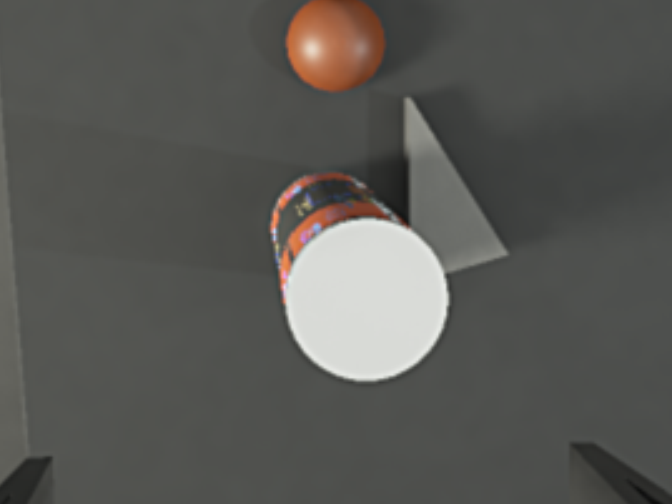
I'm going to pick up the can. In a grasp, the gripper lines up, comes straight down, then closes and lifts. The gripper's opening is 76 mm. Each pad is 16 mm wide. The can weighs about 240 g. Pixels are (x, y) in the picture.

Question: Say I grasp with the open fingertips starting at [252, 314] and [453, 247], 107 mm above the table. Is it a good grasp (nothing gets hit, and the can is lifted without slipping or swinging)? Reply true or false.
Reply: true
